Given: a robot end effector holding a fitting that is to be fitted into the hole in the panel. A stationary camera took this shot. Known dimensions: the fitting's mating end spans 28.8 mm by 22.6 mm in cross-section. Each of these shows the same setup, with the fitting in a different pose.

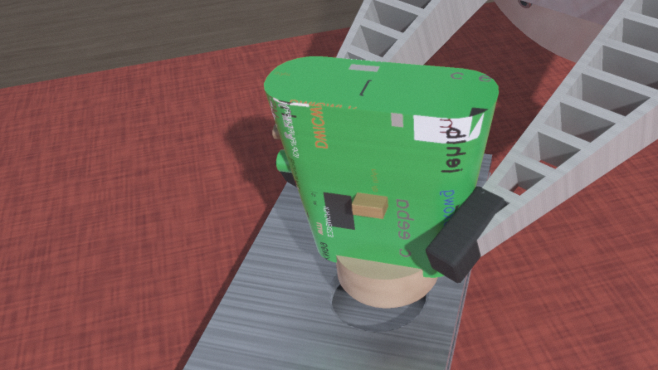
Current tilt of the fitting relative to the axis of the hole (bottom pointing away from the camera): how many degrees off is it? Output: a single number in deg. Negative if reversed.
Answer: -1
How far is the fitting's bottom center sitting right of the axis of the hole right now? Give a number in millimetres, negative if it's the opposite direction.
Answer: +3.3
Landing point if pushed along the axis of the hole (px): [390, 307]

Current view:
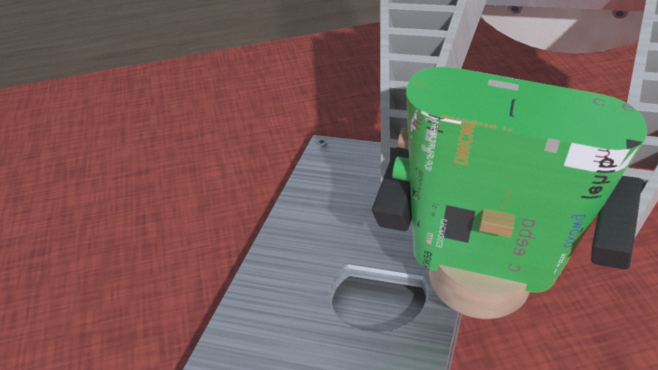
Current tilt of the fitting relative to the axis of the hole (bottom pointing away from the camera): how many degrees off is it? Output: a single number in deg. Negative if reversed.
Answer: +1
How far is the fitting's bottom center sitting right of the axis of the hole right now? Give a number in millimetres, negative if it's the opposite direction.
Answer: +29.5
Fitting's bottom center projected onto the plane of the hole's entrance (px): [476, 305]

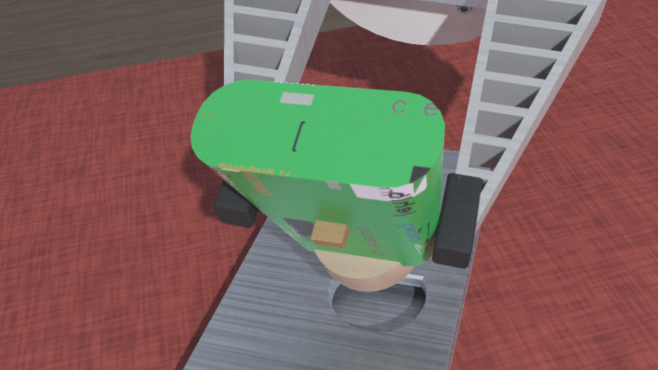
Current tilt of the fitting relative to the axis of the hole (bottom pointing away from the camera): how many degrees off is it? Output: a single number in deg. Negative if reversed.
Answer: +22
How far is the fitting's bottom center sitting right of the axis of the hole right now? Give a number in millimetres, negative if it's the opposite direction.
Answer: -0.7
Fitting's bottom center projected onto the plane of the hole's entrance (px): [376, 300]
